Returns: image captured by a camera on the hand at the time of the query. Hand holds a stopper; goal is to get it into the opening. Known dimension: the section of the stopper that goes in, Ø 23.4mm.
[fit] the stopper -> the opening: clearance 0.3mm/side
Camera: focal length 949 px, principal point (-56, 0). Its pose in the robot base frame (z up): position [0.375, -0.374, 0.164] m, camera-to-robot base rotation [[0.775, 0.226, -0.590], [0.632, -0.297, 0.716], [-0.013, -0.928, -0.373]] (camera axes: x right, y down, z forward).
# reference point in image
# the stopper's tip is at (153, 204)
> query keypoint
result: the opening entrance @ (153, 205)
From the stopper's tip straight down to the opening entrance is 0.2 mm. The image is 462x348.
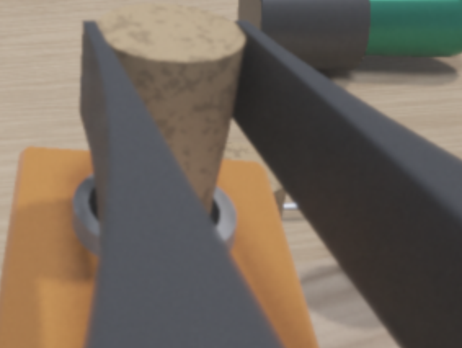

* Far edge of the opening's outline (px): (156, 171)

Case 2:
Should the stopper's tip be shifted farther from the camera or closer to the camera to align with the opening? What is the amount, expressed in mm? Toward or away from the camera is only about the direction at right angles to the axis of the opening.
0 mm

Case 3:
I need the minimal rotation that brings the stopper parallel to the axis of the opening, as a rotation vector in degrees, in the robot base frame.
[0, 0, 0]
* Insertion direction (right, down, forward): [0.01, 0.93, 0.37]
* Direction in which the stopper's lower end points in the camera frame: [0.01, 0.93, 0.37]

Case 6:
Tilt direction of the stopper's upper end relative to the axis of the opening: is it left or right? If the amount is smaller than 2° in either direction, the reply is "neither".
neither

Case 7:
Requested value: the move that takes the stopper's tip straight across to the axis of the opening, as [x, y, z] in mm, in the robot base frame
[0.0, 0.0, 0.0]
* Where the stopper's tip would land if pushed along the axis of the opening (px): (153, 205)
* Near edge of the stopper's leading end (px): (151, 236)
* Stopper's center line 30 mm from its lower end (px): (166, 57)

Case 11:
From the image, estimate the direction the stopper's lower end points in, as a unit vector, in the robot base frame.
[-0.01, 0.00, -1.00]
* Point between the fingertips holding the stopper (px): (160, 64)
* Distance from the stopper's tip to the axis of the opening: 0 mm
